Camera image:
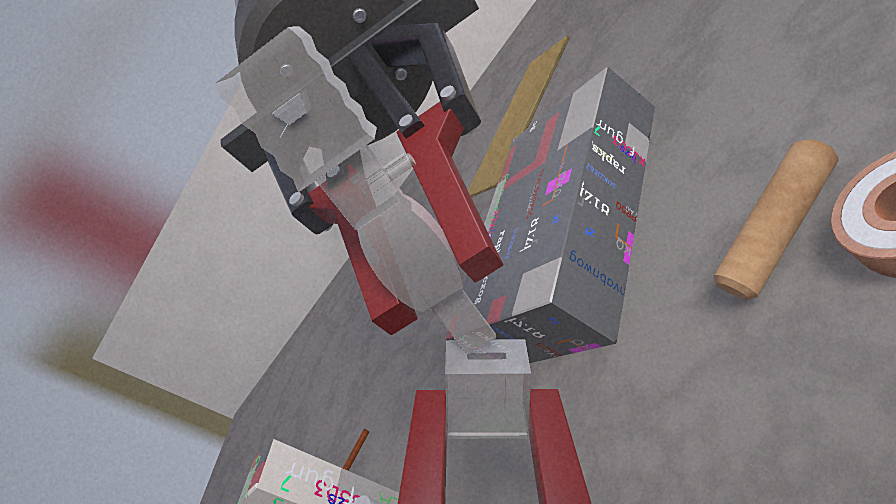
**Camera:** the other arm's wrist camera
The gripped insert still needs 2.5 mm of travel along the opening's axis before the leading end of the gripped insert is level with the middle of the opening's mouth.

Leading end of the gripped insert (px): (481, 344)
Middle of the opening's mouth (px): (486, 356)
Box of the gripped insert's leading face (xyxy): [467, 334, 496, 354]
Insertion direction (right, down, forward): [0.03, 0.89, 0.46]
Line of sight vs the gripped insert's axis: 58°
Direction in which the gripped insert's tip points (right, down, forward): [0.55, 0.75, 0.37]
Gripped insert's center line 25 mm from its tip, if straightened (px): (481, 263)
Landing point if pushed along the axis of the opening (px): (481, 352)
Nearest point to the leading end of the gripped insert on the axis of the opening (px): (486, 348)
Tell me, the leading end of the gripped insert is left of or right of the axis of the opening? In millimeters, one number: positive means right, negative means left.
-1.3
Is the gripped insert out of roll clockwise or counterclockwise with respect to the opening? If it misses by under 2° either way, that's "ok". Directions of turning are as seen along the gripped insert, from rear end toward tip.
Counterclockwise
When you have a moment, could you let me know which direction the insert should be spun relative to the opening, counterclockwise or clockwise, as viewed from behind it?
Clockwise
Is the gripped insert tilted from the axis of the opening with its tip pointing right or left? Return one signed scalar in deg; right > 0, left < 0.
32
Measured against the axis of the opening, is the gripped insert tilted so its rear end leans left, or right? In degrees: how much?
32° left
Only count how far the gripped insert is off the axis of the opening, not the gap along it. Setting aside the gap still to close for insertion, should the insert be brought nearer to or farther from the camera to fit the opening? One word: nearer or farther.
nearer
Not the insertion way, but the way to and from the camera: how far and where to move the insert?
1.7 mm closer to the camera
